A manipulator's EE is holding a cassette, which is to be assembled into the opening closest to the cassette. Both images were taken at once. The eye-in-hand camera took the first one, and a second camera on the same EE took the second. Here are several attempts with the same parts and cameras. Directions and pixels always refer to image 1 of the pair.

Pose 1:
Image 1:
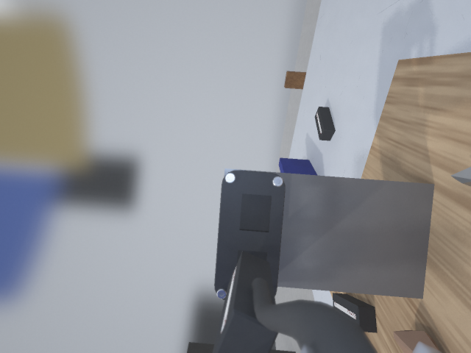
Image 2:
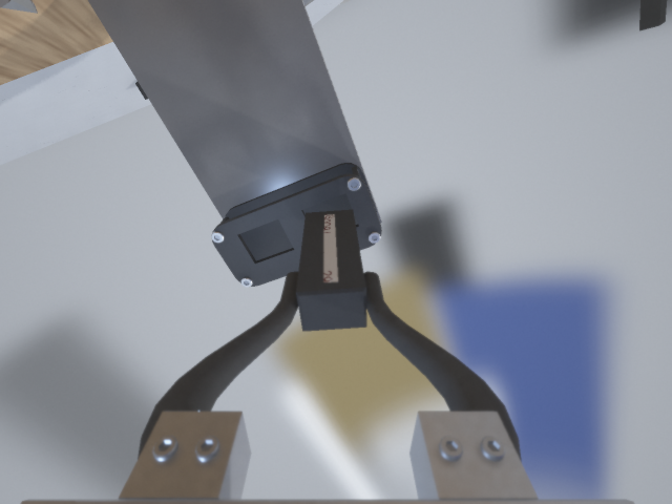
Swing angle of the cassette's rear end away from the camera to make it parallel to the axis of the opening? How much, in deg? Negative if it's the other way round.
1
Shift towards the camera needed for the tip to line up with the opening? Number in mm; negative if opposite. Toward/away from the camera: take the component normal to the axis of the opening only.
-0.9
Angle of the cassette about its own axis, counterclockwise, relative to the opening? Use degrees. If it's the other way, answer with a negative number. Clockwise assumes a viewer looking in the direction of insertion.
-18
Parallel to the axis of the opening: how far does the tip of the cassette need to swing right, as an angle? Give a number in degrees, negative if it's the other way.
-4
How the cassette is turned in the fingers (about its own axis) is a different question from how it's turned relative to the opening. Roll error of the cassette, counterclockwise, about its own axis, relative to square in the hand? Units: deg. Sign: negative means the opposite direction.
4
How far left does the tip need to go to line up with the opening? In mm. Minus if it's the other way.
-1.6
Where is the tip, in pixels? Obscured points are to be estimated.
(248, 272)
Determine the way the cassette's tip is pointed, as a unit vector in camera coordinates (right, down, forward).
[0.09, -0.02, 1.00]

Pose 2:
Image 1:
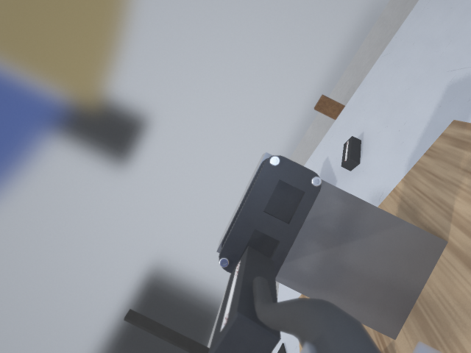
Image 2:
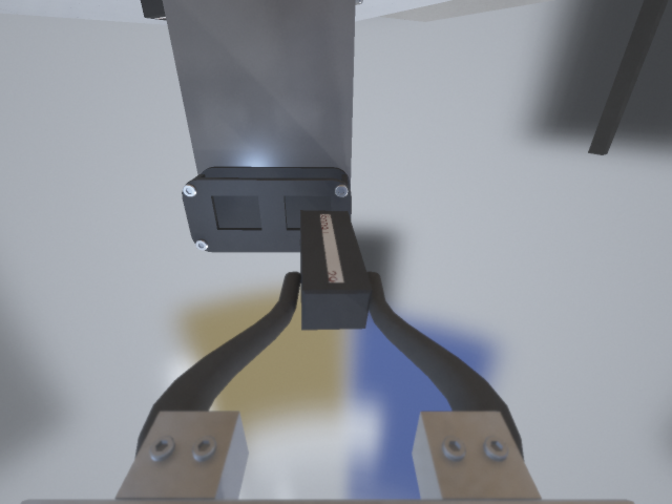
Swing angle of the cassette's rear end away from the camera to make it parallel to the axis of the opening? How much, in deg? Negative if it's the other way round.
-2
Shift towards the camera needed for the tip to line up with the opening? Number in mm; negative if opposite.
5.4
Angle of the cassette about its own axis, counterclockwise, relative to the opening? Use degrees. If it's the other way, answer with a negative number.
-4
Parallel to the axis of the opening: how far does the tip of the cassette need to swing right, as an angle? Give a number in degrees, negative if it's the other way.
-7
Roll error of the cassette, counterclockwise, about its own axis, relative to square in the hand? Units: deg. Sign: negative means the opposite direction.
-4
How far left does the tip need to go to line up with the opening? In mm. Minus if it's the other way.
-6.9
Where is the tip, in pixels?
(251, 267)
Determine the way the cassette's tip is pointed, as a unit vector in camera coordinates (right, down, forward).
[0.13, -0.09, 0.99]

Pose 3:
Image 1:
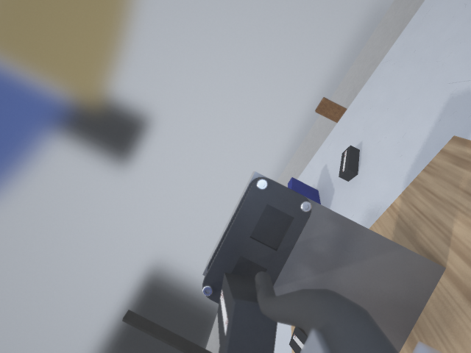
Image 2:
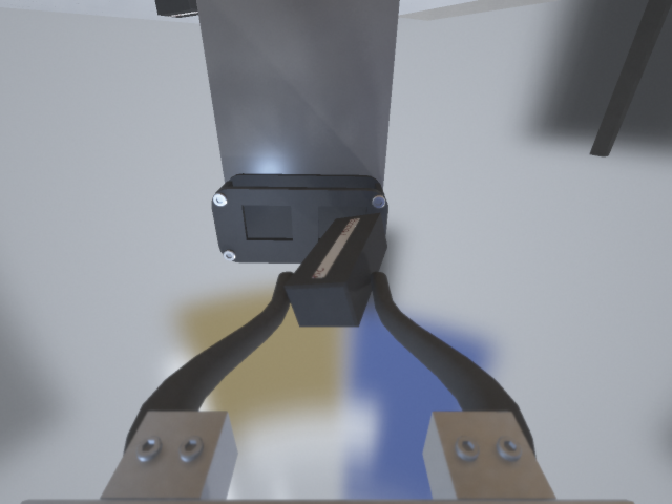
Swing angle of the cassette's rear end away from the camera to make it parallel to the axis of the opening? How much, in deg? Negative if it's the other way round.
16
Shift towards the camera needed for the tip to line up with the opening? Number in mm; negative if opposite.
8.0
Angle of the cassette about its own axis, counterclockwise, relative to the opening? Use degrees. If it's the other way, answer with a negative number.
16
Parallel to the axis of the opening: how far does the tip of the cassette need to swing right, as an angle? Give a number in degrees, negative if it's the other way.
7
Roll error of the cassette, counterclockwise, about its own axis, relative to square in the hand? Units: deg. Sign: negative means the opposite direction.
15
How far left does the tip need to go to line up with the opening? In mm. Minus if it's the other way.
-6.5
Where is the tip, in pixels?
(235, 294)
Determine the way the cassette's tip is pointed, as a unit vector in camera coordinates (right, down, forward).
[-0.10, 0.25, 0.96]
